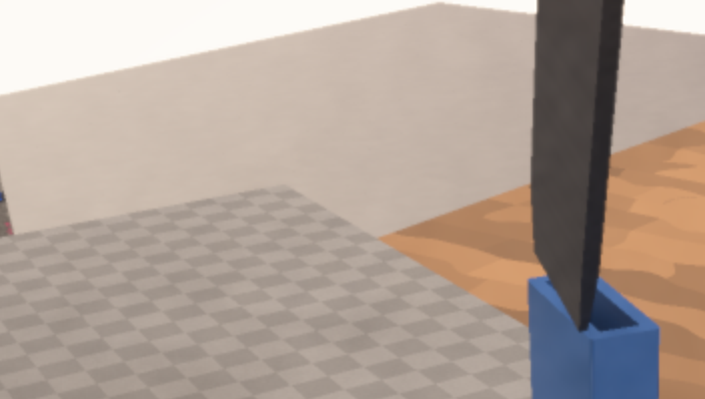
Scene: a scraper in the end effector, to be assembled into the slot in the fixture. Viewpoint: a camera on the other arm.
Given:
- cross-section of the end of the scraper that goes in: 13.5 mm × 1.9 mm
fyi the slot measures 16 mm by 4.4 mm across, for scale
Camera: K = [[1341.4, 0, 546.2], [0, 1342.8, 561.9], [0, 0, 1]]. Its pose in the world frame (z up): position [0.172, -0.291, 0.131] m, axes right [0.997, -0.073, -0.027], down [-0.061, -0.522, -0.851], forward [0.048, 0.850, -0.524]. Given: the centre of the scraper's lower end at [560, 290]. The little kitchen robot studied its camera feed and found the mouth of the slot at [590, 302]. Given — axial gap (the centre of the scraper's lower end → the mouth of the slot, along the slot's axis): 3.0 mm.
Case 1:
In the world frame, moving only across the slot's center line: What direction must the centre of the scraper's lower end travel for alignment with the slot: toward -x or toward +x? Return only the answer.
+x
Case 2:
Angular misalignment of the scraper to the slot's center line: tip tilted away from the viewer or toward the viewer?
away
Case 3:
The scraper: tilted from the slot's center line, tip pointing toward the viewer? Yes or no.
no
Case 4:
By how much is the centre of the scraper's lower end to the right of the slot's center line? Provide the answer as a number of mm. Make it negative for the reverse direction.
-3.1
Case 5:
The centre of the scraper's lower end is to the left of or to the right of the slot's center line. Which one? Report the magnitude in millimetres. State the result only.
left, 3.1 mm
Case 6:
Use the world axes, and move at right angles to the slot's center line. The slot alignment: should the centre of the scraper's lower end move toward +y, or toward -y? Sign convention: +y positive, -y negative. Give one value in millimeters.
3.9
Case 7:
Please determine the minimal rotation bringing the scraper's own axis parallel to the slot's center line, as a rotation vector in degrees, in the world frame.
[-23, -2, 0]
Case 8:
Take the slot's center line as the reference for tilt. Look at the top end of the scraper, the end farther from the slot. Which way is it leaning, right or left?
Right
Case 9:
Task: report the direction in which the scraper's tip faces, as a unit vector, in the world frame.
[-0.03, 0.39, -0.92]
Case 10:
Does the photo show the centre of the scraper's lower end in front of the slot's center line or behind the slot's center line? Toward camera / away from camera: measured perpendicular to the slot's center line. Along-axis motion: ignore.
in front
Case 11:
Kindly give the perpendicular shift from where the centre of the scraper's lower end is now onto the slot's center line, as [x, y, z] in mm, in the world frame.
[3.5, 3.9, 0.0]
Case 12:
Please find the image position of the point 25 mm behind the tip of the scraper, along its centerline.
[573, 73]
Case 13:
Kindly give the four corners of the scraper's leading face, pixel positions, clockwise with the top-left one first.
[534, 251], [542, 249], [587, 330], [579, 332]
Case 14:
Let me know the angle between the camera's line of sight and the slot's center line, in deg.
69°
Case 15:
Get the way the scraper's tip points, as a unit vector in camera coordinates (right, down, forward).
[-0.04, 0.58, 0.81]
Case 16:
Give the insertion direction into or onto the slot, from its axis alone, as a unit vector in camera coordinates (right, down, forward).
[0.03, 0.85, 0.52]
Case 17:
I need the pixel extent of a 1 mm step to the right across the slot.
9.5
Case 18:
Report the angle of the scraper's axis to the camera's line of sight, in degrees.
47°
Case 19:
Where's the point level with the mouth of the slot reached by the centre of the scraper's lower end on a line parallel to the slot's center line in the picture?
[560, 317]
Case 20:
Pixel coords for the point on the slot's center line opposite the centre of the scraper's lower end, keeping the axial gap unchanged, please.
[590, 275]
